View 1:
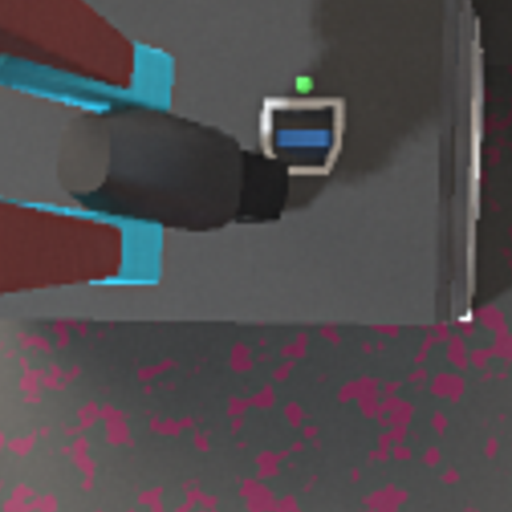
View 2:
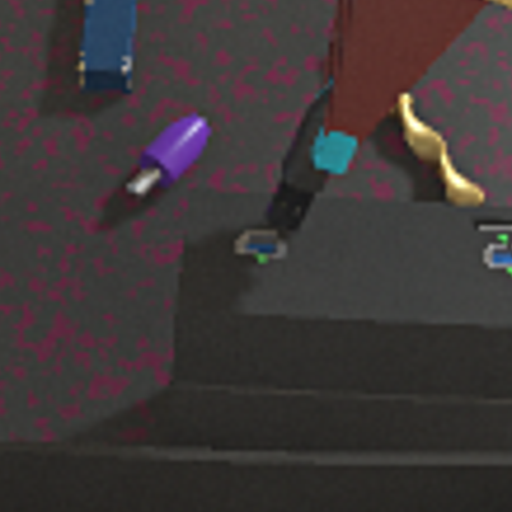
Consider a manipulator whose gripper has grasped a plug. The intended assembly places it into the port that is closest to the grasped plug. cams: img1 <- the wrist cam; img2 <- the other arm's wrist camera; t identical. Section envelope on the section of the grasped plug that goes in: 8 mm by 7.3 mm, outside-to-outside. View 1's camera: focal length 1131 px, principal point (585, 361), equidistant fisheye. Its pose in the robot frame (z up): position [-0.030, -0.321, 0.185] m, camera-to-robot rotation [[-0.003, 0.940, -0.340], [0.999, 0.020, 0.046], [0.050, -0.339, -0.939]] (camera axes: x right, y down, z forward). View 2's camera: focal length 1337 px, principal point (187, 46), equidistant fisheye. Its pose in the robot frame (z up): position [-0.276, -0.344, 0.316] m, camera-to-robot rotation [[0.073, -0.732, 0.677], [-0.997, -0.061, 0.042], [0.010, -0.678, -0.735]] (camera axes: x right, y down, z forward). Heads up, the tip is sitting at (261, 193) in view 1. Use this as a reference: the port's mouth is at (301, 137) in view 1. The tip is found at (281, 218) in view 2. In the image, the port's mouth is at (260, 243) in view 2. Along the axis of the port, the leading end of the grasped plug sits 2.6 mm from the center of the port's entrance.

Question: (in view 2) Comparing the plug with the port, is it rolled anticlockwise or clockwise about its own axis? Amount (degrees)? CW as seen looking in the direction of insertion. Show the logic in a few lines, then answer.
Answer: Across its tip, its midline runs from (265, 213) to (297, 224)
Matched to the port, that would run from (265, 213) to (297, 224)
So it's rolled about 0°
So: 0°

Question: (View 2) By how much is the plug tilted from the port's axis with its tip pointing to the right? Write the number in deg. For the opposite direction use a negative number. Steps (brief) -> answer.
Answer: Tip at (281, 218)
10 mm back along its center line: (297, 184)
If it were straight, that would be at (284, 181)
The difference has a component of 13.8 px to the right
At about 4.39 px/mm, that's 13.8 / 4.39 = 3.1 mm
Its back end leans asin(3.1 / 10) = 18° that way, so its tip points to the left
So: -18

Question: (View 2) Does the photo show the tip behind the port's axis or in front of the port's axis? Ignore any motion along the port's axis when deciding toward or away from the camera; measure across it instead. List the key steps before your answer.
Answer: View 2: tip at (281, 218), port at (260, 243)
View 1: tip at (261, 193), port at (301, 137)
Let g be the gap along the axis, d the offset away from view 2's camera, and s the offset to the right in view 2
s ≈ 4.2 mm
In view 2 it looks 6.1 mm out along the axis: 0.85 g + 0.53 d = 6.1
In view 1 it looks 8.6 mm across the axis (down is positive): 0.87 d + 0.49 s = 8.6
Solving: g = 2.5 mm, d = 7.5 mm
So: behind
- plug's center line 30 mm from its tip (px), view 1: (108, 159)
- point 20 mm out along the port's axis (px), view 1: (265, 114)
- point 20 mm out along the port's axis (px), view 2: (266, 166)
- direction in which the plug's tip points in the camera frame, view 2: [-0.35, 0.83, 0.44]
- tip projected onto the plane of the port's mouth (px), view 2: (280, 228)
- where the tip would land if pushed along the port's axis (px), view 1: (266, 195)
